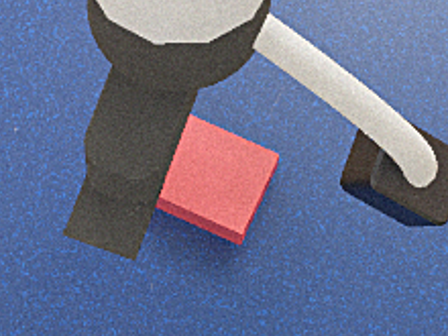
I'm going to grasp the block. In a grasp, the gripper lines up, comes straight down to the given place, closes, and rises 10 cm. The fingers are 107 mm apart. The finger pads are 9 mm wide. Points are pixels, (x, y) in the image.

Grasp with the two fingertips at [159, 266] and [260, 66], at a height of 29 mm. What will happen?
The fingers miss it, and close on air.
